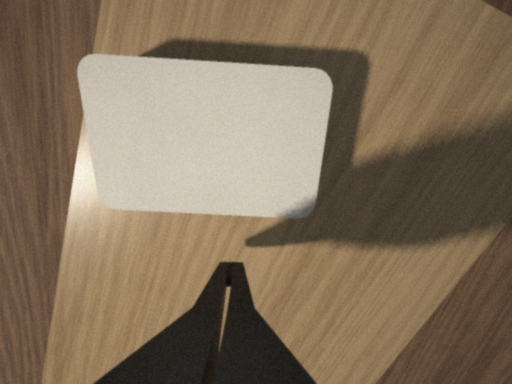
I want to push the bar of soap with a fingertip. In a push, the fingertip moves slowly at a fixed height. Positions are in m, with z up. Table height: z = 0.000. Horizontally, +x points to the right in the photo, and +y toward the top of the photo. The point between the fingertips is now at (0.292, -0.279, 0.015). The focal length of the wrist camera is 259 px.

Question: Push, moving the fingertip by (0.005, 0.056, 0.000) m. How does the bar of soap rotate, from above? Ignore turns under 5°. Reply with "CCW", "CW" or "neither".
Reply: CCW

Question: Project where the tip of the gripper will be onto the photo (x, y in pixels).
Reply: (238, 162)

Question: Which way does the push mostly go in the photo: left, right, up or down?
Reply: up

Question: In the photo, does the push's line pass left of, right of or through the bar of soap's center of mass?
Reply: Right of it

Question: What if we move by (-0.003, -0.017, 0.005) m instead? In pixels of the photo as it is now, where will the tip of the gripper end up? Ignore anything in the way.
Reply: (227, 297)

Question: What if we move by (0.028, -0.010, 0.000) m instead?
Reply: (283, 279)
